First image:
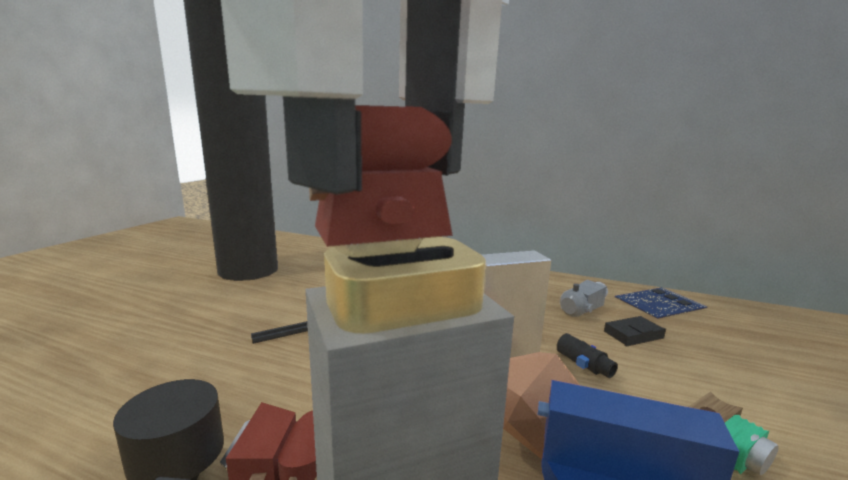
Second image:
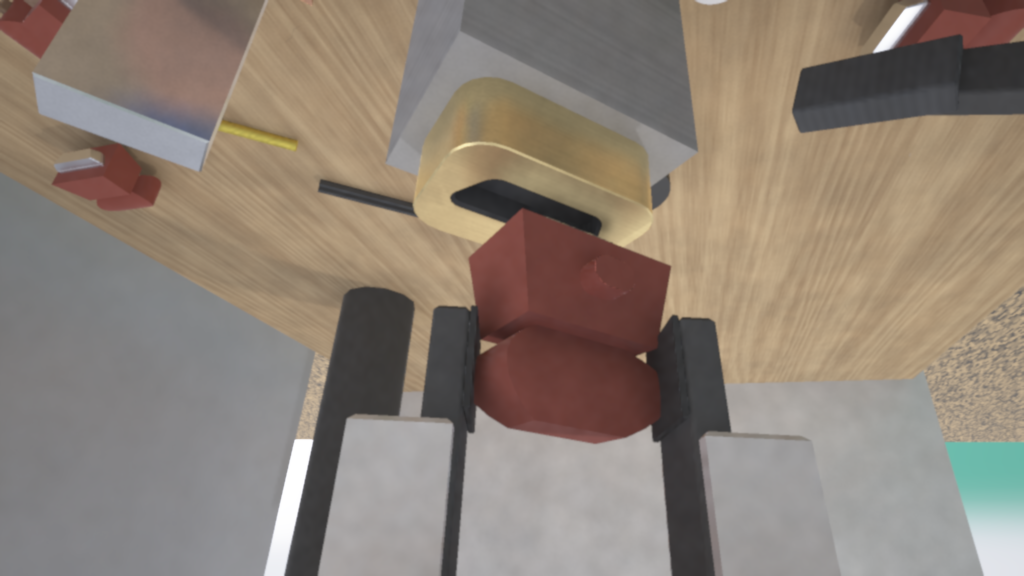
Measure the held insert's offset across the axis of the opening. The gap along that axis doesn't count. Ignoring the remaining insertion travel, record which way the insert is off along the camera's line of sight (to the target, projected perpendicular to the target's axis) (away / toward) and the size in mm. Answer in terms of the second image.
Away, 4 mm
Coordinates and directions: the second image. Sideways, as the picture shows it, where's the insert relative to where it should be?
Too far right
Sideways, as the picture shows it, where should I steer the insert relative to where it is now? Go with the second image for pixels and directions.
Further left
